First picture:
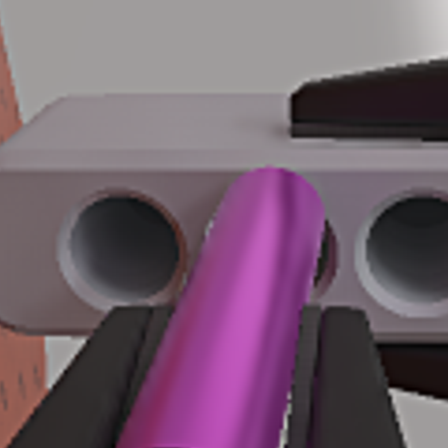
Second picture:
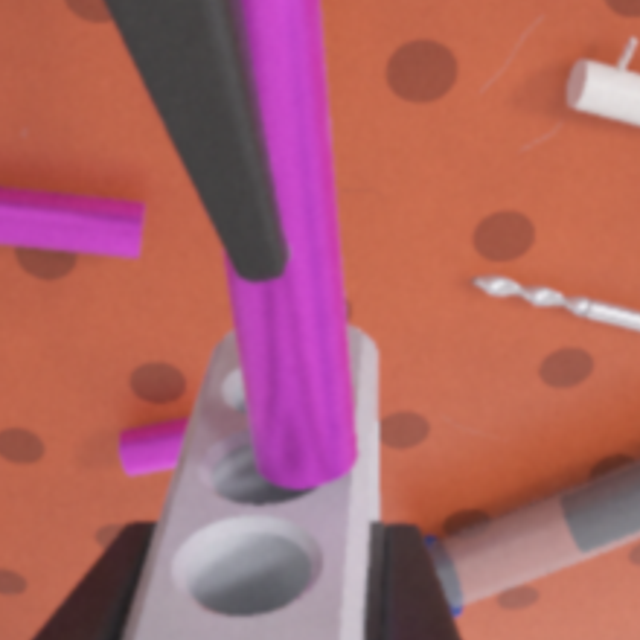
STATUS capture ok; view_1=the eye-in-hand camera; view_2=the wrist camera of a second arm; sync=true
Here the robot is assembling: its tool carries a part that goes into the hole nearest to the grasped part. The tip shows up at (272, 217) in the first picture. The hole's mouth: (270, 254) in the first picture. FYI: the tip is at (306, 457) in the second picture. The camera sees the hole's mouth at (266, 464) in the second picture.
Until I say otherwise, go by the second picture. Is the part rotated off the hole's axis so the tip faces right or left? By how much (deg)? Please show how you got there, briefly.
Tip at (306, 457)
50 mm back along its center line: (267, 117)
If it were straight, that would be at (287, 117)
The difference has a component of 19.9 px left
At about 8.26 px/mm, that's 19.9 / 8.26 = 2.4 mm
Its tail end leans asin(2.4 / 50) = 3° that way, so its tip points right
Final answer: Right, 3°
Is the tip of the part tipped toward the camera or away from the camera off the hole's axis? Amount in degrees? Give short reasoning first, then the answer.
Tip at (306, 457)
50 mm back along its center line: (267, 117)
If it were straight, that would be at (287, 117)
The difference has a component of 1.8 px away from the camera
At about 2.24 px/mm, that's 1.8 / 2.24 = 0.8 mm
Its tail end leans asin(0.8 / 50) = 1° that way, so its tip points toward the camera
Final answer: Toward, 1°
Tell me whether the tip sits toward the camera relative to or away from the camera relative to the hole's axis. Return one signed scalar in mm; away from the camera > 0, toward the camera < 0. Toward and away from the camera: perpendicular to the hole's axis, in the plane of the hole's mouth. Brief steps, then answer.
The second picture: tip at (306, 457), hole at (266, 464)
The first picture: tip at (272, 217), hole at (270, 254)
Let g be the gap along the axis, d the offset away from the second picture's camera, and s the offset to the right in the second picture
s ≈ 6.0 mm
In the second picture it looks 0.4 mm out along the axis: 0.82 g + 0.58 d - 0.01 s = 0.4
In the first picture it looks -1.3 mm across the axis (right is positive): -0.89 d - 0.46 s = -1.3
Solving: g = 1.7 mm, d = -1.6 mm
Final answer: -1.6
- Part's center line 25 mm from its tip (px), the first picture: (249, 287)
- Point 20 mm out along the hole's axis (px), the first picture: (254, 304)
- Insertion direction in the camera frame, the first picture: [0.00, -0.25, 0.97]
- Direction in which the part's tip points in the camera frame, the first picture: [0.01, -0.30, 0.95]
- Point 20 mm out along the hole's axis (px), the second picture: (255, 344)
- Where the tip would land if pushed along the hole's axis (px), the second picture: (307, 466)
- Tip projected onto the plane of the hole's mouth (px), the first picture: (273, 213)
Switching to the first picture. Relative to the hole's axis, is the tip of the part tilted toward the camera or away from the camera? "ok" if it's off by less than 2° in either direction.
Toward
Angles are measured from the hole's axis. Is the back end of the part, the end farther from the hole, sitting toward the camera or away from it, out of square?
Away from it
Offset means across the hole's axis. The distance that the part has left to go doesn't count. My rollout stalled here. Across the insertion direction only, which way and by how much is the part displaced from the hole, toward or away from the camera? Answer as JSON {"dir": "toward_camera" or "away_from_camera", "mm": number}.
{"dir": "toward_camera", "mm": 6.0}
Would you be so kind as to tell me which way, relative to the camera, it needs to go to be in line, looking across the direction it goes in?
Away from the camera
